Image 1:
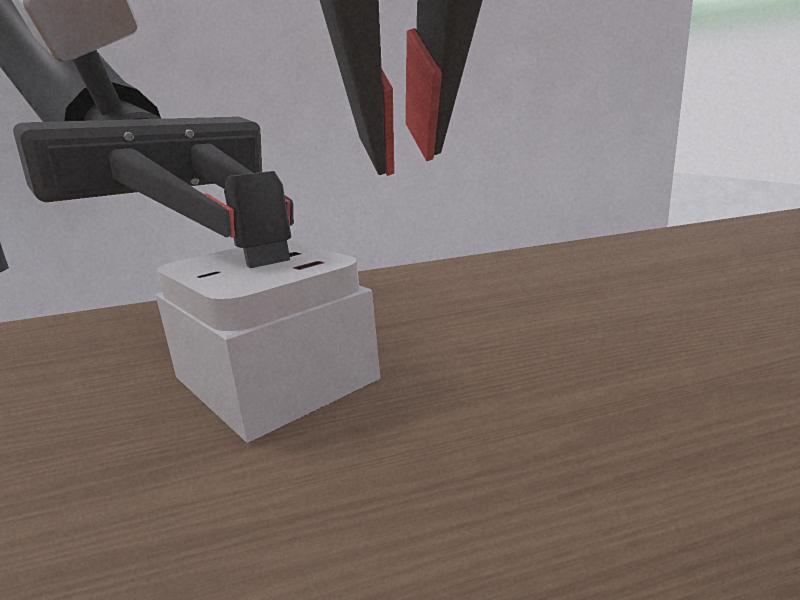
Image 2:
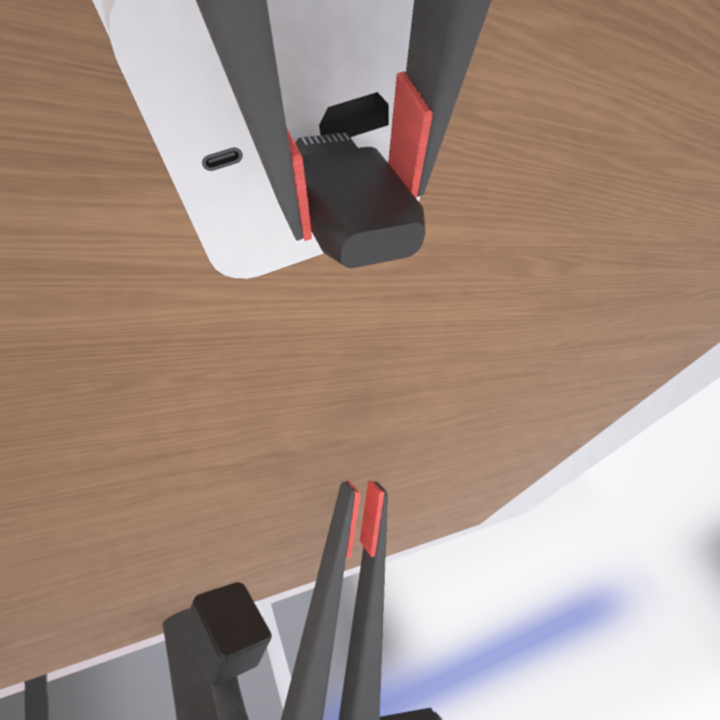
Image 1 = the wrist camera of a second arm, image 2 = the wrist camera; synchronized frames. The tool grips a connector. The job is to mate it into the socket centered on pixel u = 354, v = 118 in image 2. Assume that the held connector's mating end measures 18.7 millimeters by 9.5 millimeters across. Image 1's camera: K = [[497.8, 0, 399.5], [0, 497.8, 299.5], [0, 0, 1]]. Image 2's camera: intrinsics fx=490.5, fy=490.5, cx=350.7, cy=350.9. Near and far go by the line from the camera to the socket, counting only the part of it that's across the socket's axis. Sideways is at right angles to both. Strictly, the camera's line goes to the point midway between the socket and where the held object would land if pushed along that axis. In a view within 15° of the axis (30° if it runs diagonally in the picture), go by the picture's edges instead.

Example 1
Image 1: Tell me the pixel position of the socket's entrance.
(280,256)
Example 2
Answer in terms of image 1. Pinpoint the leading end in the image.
(267,262)
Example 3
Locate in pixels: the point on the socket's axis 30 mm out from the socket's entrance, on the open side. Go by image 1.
(270,193)
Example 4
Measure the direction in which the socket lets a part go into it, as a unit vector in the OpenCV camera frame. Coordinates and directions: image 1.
[0.07, 0.94, 0.34]
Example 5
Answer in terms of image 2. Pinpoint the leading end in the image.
(321,151)
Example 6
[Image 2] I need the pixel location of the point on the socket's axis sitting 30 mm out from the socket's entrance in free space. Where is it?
(404,187)
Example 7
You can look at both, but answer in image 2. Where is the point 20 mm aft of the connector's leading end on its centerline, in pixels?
(349,194)
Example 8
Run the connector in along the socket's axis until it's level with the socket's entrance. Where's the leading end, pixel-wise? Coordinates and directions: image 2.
(321,151)
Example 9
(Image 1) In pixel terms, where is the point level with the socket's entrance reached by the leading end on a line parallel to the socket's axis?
(267,263)
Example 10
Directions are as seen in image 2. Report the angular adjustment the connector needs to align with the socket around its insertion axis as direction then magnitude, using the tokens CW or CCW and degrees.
CCW 11
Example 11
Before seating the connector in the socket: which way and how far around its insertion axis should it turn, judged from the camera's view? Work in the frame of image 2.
counterclockwise 11°
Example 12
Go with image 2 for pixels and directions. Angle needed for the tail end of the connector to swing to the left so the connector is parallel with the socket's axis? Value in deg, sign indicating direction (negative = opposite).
1
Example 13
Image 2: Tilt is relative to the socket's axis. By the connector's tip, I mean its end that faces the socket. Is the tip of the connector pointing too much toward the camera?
No
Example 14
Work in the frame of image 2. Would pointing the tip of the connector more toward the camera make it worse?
No
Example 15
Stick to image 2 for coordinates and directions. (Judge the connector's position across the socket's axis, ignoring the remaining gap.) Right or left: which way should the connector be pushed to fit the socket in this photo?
It should be pushed to the right.
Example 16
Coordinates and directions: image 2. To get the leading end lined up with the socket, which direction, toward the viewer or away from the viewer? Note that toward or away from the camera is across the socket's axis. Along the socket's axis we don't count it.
Toward
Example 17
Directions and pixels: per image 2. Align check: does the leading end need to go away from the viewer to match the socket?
No
